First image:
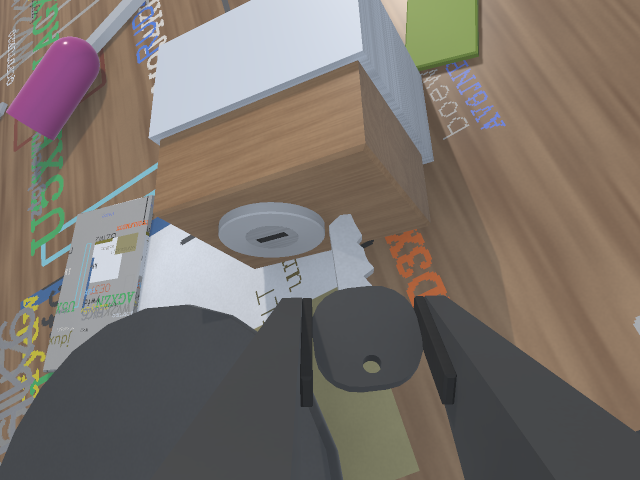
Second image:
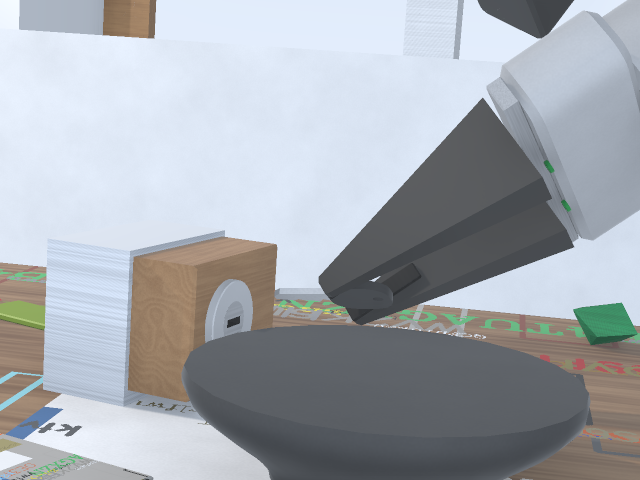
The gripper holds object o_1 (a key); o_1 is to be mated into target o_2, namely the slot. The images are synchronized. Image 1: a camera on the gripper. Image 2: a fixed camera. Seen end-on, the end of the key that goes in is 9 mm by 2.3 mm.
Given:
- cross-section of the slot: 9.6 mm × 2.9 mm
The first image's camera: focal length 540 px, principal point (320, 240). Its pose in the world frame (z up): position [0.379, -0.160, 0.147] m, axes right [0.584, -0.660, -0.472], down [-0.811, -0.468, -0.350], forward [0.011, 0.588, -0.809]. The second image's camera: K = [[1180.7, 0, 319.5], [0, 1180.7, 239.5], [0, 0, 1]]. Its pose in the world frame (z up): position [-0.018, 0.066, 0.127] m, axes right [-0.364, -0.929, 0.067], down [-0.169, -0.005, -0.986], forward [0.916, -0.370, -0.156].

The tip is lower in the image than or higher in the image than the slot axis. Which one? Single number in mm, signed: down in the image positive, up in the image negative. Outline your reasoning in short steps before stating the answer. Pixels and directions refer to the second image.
Tip at (275, 294), slot at (233, 321)
Gap along the axis ≈ 3.4 mm
Pushed straight in, it lands at (267, 293)
Its miss has a component of 33.6 px up in the image
Scale that way ≈ 2.74 px/mm
Offset = 33.6 / 2.74 = 12.3 mm
Answer: -12.3
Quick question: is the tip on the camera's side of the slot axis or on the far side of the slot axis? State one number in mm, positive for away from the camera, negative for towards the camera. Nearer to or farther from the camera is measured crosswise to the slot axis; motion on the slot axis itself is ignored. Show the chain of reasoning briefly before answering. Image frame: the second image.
The second image: tip at (275, 294), slot at (233, 321)
The first image: tip at (345, 217), slot at (272, 237)
Let g be the gap along the axis, d the offset away from the second image's camera, and s the offset downward in the second image
s ≈ -12.3 mm
In the second image it looks 13.6 mm out along the axis: 0.89 g + 0.46 d + 0.01 s = 13.6
In the first image it looks 18.3 mm across the axis (right is positive): 0.95 d + 0.32 s = 18.3
Solving: g = 3.3 mm, d = 23.4 mm
Answer: +23.4
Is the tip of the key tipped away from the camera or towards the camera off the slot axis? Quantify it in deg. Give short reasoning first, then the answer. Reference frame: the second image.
Tip at (275, 294)
30 mm back along its center line: (353, 294)
If it were straight, that would be at (349, 306)
The difference has a component of 3.5 px away from the camera
At about 1.01 px/mm, that's 3.5 / 1.01 = 3.5 mm
Its rear end leans asin(3.5 / 30) = 7° that way, so its tip points towards the camera
Answer: Towards, 7°
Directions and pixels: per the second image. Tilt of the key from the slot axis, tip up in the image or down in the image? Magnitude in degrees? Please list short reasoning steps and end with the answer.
Tip at (275, 294)
30 mm back along its center line: (353, 294)
If it were straight, that would be at (349, 306)
The difference has a component of 12.4 px up in the image
At about 2.74 px/mm, that's 12.4 / 2.74 = 4.5 mm
Its rear end leans asin(4.5 / 30) = 9° that way, so its tip points down in the image
Answer: Down, 9°
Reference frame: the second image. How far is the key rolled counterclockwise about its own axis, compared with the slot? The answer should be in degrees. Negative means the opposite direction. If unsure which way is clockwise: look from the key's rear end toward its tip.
-28
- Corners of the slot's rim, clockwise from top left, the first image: (255, 239), (283, 231), (289, 235), (260, 243)
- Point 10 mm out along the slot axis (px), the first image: (272, 270)
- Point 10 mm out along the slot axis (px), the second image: (258, 326)
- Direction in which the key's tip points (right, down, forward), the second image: [-0.96, 0.01, 0.28]
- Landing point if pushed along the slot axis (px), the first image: (344, 205)
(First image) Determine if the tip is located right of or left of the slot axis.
Right
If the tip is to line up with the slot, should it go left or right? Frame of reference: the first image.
Left
